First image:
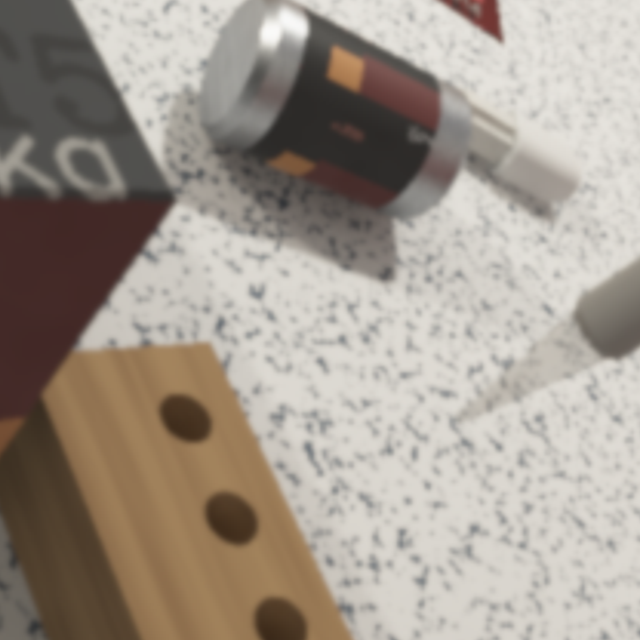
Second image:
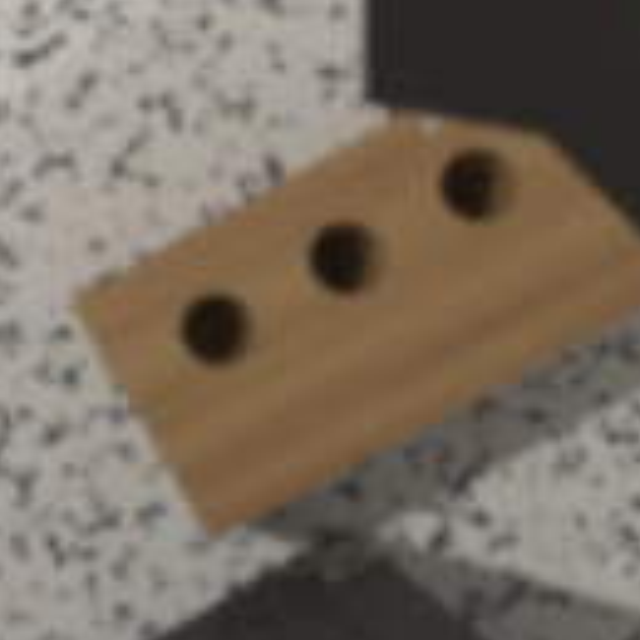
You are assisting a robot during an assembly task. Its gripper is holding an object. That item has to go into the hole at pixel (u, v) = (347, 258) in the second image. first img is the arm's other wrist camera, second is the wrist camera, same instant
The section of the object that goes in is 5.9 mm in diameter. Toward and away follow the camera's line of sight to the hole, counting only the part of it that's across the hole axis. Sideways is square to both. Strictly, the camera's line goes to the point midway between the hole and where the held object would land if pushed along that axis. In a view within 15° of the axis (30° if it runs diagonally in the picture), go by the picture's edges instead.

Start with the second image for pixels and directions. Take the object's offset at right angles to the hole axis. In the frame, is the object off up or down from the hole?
up
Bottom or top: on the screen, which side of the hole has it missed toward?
top
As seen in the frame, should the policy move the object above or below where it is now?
Below
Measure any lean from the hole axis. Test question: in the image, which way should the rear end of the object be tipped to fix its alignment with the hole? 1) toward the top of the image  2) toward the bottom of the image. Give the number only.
2
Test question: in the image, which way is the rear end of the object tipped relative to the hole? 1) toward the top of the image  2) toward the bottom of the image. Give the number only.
1
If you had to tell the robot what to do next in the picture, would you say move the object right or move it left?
I'd say move it left.
